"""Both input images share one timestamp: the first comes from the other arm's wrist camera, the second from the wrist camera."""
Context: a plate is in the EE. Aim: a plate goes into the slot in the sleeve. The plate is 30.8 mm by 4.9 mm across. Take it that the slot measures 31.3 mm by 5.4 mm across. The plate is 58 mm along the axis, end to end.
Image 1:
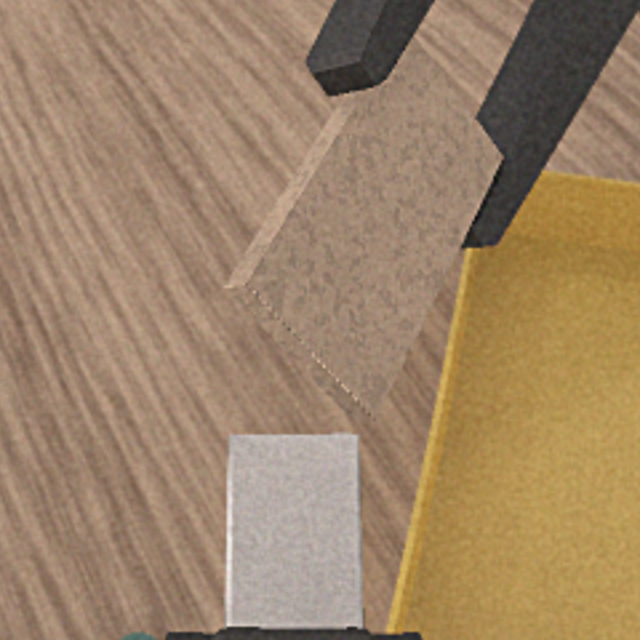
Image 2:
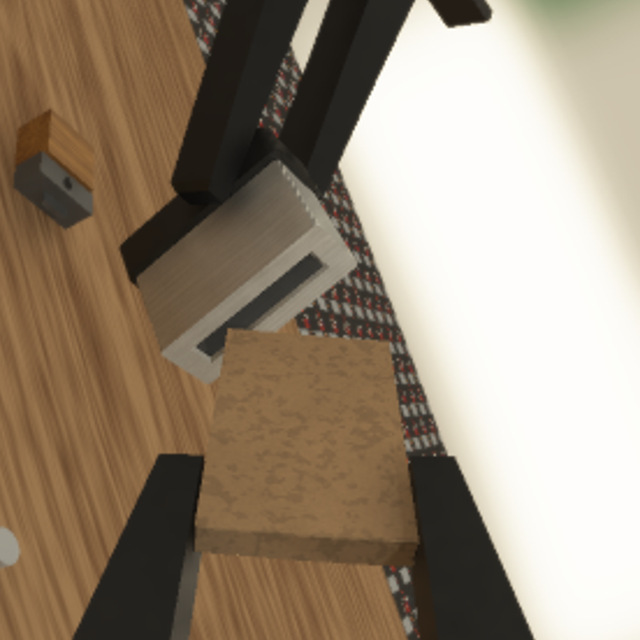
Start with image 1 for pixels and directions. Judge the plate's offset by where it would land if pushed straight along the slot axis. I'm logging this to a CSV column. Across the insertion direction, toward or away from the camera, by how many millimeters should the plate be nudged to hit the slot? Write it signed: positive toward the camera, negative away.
-6
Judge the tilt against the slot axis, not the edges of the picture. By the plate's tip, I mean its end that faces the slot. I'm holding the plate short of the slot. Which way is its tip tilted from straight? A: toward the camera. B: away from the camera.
A
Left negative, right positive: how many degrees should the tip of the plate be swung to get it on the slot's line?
25.9°
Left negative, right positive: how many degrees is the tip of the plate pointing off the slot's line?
-25.9°
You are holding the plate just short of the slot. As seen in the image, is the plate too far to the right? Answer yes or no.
Yes
